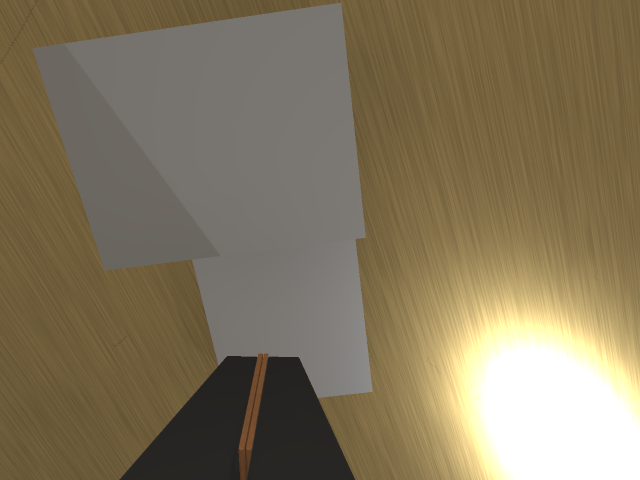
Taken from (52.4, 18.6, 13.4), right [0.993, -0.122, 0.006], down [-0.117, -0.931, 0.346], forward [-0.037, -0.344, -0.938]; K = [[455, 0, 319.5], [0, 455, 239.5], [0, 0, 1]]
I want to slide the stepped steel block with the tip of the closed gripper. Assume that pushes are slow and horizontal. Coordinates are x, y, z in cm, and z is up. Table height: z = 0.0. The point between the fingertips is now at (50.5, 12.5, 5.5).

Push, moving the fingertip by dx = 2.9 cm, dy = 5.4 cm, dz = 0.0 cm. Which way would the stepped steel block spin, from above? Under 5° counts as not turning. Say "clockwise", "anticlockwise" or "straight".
anticlockwise

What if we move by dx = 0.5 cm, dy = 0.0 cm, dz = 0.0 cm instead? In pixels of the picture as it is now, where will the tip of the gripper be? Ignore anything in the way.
(285, 386)
